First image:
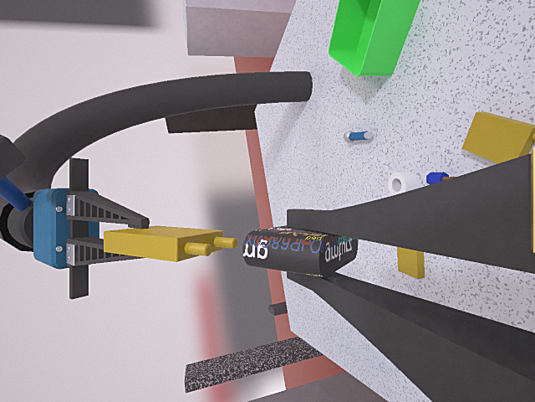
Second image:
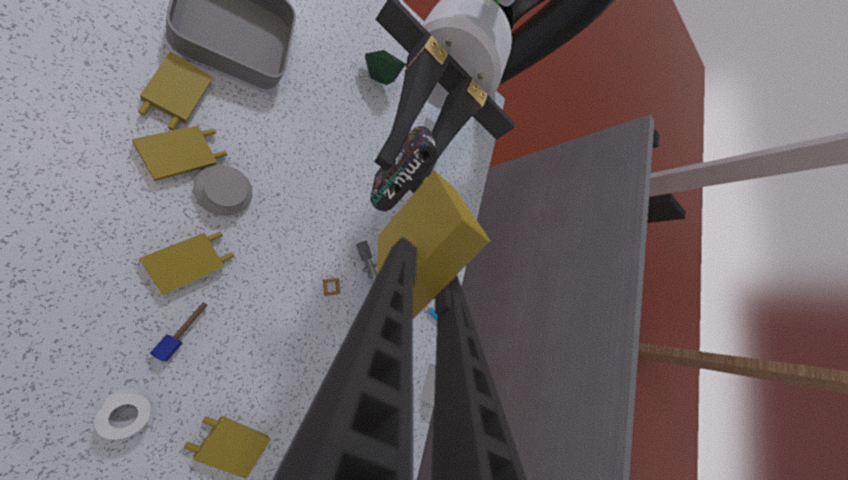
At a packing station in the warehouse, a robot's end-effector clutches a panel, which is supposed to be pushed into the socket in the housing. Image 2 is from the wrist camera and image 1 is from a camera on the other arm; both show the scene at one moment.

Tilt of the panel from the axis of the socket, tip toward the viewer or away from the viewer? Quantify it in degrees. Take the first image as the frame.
7° away
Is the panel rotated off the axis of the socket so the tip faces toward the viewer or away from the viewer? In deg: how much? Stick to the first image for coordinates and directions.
7° away
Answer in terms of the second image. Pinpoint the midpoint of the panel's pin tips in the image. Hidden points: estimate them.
(412, 201)
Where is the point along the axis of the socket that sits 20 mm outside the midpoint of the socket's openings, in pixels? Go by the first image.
(233, 241)
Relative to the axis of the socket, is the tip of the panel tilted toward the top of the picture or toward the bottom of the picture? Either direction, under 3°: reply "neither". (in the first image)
neither
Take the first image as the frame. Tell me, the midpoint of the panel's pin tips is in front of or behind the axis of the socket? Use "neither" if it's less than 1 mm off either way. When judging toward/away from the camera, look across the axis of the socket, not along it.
behind
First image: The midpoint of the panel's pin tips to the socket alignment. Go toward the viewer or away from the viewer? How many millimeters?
3.4 mm toward
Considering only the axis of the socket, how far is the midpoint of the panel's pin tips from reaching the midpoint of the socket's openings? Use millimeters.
29.4 mm
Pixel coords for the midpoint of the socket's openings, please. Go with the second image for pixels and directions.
(409, 172)
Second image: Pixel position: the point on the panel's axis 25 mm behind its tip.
(417, 220)
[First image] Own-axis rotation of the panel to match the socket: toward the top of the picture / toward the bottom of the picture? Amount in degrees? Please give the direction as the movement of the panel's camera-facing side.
0°
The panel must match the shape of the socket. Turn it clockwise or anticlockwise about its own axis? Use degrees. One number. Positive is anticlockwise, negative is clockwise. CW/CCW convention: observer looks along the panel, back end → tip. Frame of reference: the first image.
0
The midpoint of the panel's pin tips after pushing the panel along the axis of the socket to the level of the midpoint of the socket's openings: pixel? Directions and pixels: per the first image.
(268, 251)
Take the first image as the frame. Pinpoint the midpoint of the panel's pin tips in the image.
(223, 246)
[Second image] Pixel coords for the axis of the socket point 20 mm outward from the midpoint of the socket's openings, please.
(409, 185)
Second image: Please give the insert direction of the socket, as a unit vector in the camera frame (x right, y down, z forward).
[-0.06, -0.51, 0.86]
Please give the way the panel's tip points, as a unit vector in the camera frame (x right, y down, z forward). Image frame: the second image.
[-0.13, -0.42, 0.90]
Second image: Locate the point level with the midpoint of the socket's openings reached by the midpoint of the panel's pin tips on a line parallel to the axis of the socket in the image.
(411, 180)
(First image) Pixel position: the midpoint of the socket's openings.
(265, 244)
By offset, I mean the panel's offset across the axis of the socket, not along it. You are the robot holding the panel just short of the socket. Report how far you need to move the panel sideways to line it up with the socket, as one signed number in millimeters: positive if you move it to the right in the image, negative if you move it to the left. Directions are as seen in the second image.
-1.0 mm
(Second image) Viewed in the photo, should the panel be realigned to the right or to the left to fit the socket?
Left
